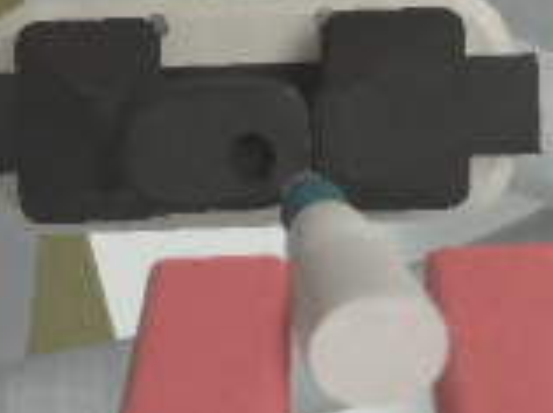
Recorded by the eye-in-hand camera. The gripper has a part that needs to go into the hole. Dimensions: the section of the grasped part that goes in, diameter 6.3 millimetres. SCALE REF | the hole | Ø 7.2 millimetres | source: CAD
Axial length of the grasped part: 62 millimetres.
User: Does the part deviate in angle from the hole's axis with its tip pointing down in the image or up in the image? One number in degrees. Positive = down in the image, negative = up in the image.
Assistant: -3
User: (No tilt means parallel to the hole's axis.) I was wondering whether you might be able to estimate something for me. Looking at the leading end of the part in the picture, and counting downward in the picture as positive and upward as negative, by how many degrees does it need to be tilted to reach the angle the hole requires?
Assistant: +3°
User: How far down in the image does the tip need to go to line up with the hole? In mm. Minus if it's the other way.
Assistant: -3.3
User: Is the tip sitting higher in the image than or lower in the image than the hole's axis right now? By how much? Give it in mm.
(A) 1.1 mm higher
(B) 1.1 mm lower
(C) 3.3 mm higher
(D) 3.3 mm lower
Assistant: D
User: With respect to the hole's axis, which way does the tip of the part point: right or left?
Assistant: left
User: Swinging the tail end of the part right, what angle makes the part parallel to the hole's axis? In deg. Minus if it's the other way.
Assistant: -7
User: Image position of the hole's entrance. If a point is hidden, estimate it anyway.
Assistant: [250, 158]
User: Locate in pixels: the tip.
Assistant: [304, 191]
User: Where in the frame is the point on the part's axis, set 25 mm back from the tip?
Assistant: [325, 237]
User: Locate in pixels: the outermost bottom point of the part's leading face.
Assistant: [304, 214]
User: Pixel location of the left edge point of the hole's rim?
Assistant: [226, 158]
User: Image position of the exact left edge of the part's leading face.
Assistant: [281, 192]
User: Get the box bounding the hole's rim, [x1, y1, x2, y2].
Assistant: [226, 134, 274, 182]
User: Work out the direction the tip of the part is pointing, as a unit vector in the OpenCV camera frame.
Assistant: [-0.13, -0.02, 0.99]
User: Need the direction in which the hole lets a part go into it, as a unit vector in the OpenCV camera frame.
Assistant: [-0.01, 0.03, 1.00]
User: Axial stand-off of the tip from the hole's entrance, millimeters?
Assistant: Can't tell exactly from nearly end-on: about 0 to 15 mm. A side view would settle it.
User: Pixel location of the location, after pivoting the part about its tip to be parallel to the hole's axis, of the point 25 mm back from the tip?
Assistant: [299, 227]
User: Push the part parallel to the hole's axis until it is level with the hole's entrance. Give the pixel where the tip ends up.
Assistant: [305, 180]
